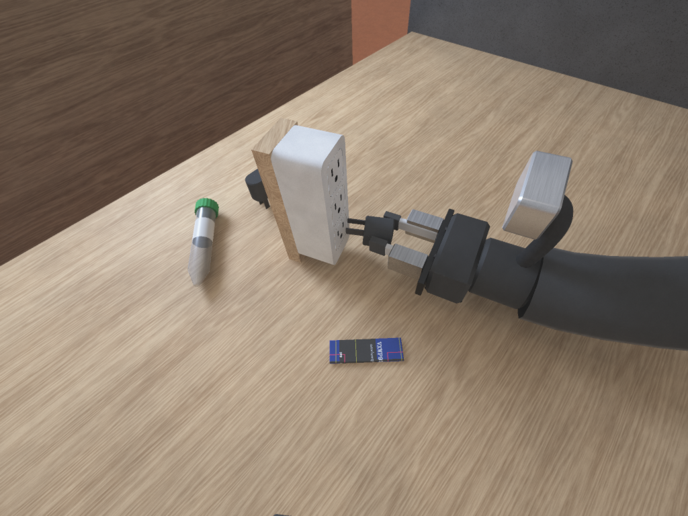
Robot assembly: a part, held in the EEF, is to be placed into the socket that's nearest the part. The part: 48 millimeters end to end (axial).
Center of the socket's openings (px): x=340, y=232
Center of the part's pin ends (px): x=346, y=228
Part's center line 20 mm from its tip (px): x=365, y=230
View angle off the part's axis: 86°
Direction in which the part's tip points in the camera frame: [-0.99, -0.13, 0.07]
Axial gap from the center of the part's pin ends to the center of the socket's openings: 3 mm
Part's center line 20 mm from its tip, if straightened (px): x=364, y=233
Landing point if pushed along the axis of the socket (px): x=344, y=227
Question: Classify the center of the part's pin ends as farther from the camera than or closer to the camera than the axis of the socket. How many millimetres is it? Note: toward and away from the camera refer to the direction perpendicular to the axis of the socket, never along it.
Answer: Can't tell exactly from this view: somewhere between 6 mm closer and 9 mm farther. I'd look again from closer, or from another side.
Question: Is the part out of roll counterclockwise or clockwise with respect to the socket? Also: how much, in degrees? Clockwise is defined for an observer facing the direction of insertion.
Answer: Can't tell exactly from this view: probably between 18° clockwise and 12° counterclockwise. A closer look or another angle would help.
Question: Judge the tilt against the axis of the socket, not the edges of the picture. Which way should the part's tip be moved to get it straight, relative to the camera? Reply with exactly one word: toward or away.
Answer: away
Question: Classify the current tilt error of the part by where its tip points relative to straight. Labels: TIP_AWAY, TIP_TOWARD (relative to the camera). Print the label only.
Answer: TIP_TOWARD
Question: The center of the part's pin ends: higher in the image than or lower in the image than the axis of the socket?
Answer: Higher
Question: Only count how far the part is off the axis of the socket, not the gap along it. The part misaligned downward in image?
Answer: No
